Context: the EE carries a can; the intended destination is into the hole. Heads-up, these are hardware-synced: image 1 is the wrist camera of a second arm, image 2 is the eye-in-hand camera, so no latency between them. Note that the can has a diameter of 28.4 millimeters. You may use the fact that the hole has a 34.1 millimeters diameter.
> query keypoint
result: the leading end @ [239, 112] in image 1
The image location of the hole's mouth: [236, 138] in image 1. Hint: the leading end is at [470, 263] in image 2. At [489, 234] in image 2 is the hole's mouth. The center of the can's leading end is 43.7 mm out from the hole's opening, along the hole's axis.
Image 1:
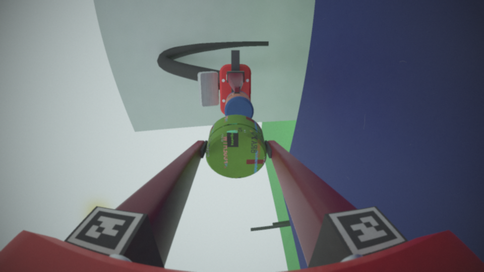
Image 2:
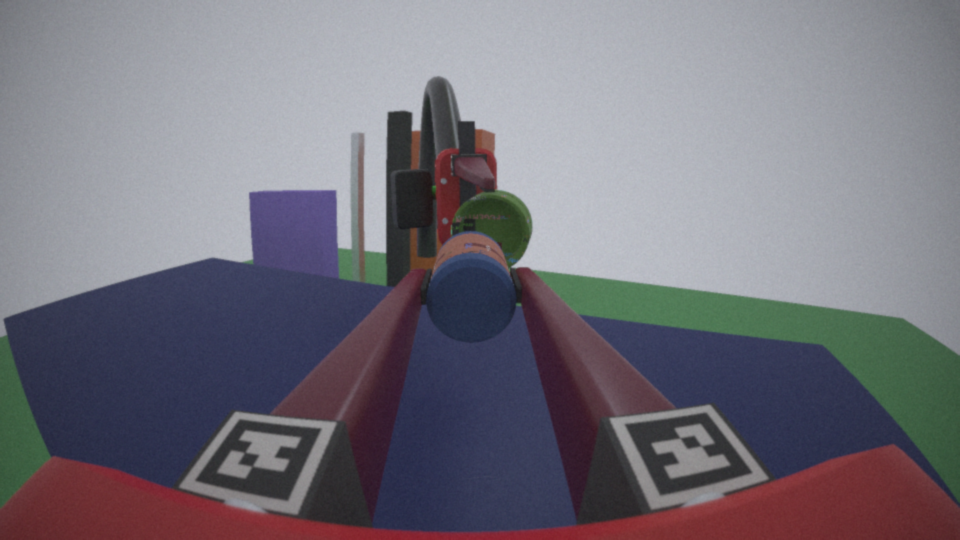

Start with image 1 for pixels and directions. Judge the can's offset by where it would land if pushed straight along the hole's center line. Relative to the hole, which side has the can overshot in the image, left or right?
Right
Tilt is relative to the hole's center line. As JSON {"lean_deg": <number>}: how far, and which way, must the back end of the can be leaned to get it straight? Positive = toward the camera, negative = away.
{"lean_deg": 13}
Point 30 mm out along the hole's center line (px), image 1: [236, 119]
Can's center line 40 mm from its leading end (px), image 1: [238, 103]
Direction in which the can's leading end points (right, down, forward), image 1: [0.02, 0.37, -0.93]
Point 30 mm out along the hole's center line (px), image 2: [477, 248]
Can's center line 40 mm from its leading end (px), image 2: [471, 297]
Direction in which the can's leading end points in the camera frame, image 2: [0.00, -0.30, 0.95]
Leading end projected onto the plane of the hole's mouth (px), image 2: [489, 239]
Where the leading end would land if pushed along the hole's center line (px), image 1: [240, 138]
